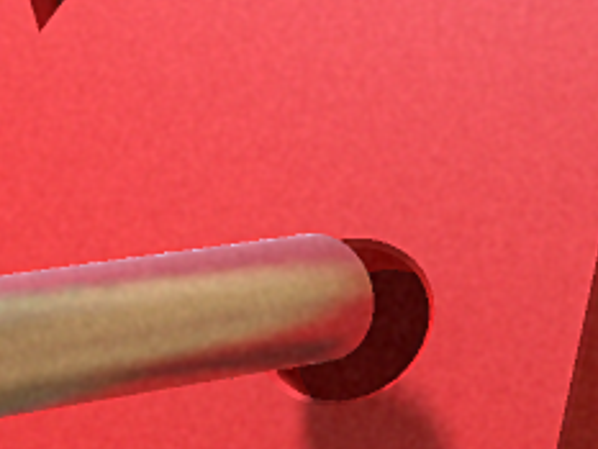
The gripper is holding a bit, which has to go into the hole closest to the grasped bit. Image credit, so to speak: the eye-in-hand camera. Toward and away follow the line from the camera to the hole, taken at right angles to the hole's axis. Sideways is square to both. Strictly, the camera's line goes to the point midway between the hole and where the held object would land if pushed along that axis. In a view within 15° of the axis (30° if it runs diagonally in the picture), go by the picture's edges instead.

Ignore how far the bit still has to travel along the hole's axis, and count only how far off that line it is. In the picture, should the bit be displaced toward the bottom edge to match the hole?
Yes
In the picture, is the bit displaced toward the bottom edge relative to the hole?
No
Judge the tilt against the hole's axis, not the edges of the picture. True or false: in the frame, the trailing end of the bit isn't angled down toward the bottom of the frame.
False
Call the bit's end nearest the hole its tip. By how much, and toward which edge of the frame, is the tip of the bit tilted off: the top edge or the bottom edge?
28.2° toward the top edge
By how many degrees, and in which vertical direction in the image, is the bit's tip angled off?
28.2° up
